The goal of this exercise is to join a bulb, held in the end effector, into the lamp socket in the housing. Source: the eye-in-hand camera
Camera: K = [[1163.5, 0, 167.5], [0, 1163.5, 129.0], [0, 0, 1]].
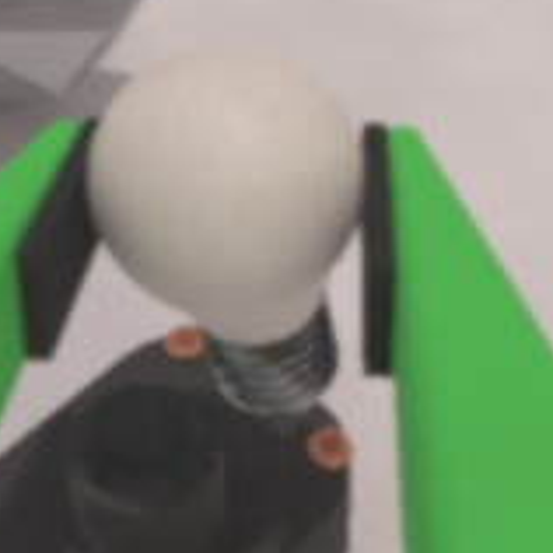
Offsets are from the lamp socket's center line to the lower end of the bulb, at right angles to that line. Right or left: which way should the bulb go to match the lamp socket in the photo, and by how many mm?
Left, 15.8 mm
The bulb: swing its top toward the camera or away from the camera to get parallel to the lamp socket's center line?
away
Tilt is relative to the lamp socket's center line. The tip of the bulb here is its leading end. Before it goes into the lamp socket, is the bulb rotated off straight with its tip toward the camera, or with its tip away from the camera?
It's rotated with its tip away from the camera.
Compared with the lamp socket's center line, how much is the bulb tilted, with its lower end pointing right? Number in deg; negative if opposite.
9
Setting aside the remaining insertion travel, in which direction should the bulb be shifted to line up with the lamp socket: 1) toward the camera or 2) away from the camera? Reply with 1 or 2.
1
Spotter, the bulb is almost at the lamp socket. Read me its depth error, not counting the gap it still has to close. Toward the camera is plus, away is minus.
-1.8 mm
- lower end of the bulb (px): [277, 364]
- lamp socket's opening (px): [141, 442]
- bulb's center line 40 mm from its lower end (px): [202, 98]
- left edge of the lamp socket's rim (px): [76, 448]
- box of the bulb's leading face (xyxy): [217, 314, 339, 419]
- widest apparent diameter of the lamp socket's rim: 131 px
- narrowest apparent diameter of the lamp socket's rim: 109 px
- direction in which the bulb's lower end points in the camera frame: [0.22, 0.70, 0.67]
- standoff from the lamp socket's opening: 9.2 mm
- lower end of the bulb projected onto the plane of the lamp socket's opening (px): [279, 417]
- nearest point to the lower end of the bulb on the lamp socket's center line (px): [133, 391]
